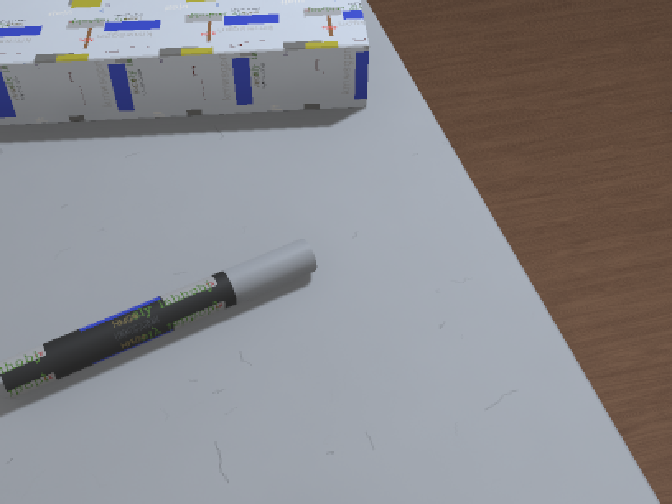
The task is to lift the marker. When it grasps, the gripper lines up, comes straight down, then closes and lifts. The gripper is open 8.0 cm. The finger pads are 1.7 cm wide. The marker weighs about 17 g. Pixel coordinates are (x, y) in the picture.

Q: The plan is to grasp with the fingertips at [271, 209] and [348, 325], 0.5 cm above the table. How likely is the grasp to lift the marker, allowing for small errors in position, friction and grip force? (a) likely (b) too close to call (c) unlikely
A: a
